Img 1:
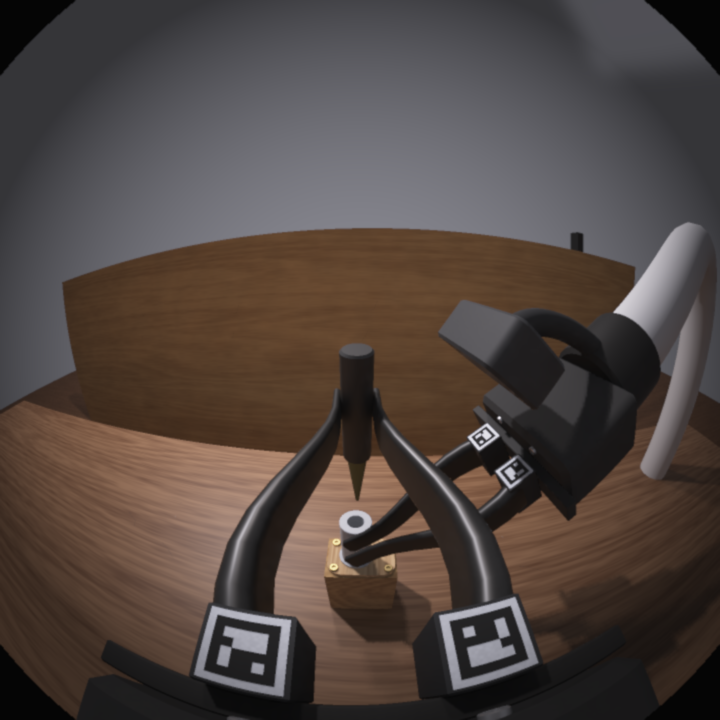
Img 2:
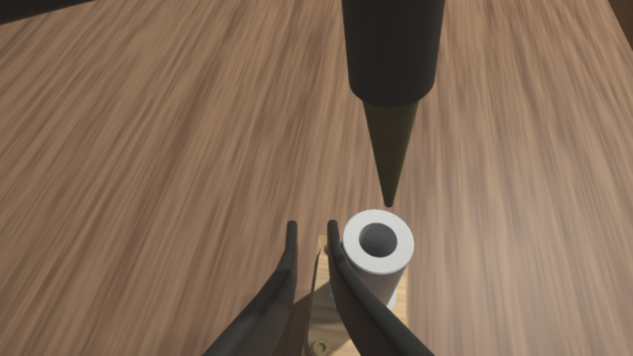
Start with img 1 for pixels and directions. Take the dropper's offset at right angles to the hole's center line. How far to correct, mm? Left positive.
1 mm

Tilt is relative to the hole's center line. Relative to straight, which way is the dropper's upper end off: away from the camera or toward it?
Its upper end is off toward the camera.

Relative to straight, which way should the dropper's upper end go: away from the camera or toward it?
Its upper end should go away from the camera.
